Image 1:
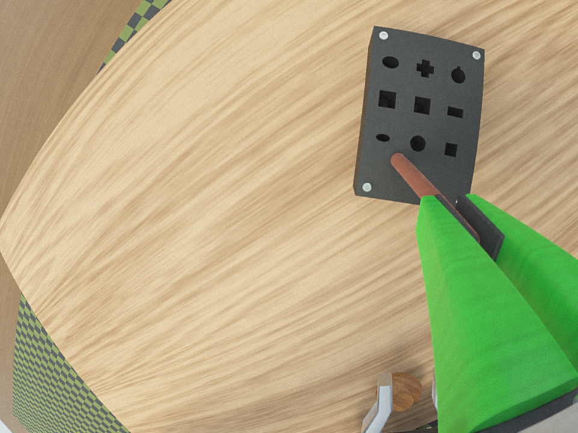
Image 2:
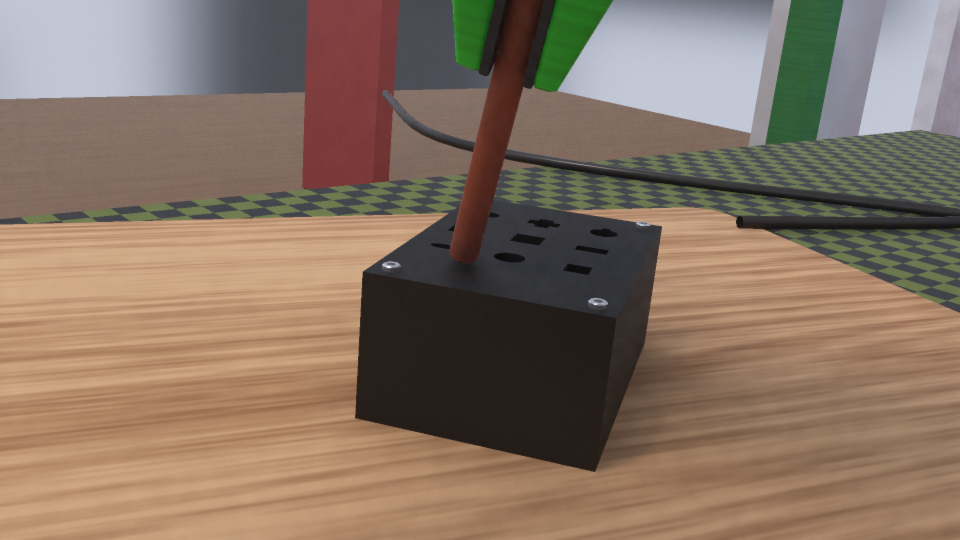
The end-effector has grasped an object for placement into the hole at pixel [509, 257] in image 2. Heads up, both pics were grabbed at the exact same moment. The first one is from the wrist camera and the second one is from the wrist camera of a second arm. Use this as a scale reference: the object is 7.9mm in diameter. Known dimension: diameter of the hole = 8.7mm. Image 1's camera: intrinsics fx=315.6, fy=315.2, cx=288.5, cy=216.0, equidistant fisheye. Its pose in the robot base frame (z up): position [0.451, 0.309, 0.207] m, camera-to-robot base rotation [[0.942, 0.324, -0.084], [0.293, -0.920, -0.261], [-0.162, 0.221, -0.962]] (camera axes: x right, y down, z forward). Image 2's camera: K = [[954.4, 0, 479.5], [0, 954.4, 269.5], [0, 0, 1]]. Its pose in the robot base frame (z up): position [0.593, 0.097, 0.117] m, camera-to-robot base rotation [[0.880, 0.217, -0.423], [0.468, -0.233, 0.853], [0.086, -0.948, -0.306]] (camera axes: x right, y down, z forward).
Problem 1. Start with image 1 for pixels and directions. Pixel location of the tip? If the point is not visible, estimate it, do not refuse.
(397, 159)
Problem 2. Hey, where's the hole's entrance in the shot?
(417, 143)
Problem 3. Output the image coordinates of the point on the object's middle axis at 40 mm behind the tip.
(428, 194)
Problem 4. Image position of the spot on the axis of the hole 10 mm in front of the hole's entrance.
(422, 143)
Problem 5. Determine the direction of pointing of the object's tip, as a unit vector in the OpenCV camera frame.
[-0.03, -0.51, 0.86]
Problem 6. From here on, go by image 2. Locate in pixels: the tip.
(463, 256)
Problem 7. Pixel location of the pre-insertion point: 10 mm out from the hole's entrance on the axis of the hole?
(513, 222)
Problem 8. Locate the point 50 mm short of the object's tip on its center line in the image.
(505, 90)
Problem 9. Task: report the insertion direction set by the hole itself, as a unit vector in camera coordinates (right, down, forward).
[-0.09, 0.95, 0.31]
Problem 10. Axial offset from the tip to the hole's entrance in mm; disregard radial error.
1.2 mm
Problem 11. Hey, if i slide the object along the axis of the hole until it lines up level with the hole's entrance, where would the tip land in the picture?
(462, 260)
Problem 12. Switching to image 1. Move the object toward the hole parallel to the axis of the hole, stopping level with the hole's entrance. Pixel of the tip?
(396, 159)
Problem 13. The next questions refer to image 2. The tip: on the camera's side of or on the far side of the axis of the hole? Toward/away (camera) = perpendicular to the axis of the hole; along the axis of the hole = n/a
camera's side
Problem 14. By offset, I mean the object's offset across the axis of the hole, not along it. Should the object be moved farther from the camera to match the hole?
Yes
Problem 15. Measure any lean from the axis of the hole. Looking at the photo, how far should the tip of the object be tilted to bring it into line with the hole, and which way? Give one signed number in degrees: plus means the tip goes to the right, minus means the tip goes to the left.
8°
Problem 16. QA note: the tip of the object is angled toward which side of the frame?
Left
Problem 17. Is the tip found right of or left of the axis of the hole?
left
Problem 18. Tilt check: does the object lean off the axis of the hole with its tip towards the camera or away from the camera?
away
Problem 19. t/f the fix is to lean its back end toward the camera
false
